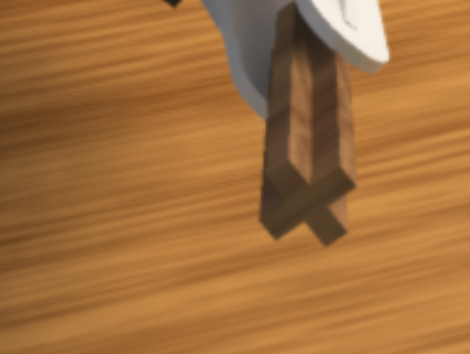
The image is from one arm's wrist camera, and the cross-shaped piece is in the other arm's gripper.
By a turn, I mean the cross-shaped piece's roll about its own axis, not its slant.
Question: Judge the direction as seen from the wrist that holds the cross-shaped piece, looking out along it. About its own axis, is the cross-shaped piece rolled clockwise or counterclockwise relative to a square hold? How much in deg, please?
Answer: 12° counterclockwise

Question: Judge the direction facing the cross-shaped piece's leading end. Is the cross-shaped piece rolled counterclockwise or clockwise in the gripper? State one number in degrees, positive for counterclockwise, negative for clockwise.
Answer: -12

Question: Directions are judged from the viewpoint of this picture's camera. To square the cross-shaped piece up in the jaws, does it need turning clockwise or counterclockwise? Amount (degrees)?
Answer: 12° counterclockwise
